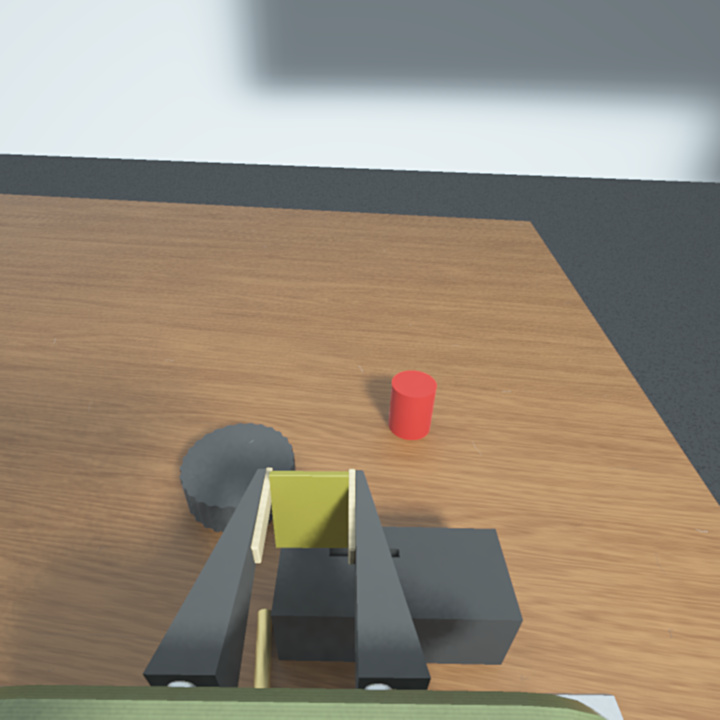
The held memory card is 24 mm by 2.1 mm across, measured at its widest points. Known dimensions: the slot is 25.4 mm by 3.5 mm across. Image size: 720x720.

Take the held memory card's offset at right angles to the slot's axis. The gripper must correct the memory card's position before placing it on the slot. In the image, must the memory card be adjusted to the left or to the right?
To the right
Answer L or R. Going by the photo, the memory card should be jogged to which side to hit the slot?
R
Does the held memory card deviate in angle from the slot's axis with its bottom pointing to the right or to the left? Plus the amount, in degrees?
Right, 0.2°
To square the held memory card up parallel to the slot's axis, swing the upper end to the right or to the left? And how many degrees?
Right, 0.2°
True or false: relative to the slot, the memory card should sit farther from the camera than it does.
True
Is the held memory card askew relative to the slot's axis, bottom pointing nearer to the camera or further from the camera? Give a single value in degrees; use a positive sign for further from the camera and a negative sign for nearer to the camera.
-6.3
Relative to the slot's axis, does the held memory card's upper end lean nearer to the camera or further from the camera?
Further
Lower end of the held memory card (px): (312, 545)
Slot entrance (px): (364, 552)
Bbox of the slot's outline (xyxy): [329, 547, 399, 557]
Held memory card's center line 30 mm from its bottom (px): (309, 478)
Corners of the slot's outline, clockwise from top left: (329, 547), (399, 548), (399, 557), (329, 556)
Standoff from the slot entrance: 12.0 mm
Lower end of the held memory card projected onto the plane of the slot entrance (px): (313, 565)
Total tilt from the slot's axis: 6.3°
